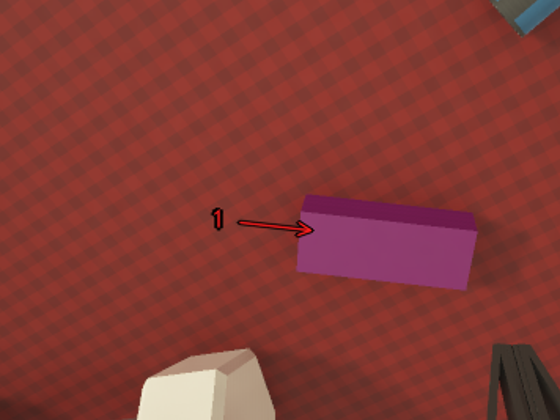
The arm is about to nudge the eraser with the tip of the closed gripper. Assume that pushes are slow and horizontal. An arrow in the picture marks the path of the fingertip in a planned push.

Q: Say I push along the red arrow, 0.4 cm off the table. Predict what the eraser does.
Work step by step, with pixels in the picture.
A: The push goes from (239, 222) to (310, 230).
In the picture, it goes mostly right.
The center of mass is at (385, 241).
The push's line passes through the center of mass.
Pushing right, through the center of mass, slides it with almost no turn.
Answer: It slides along with almost no turn.
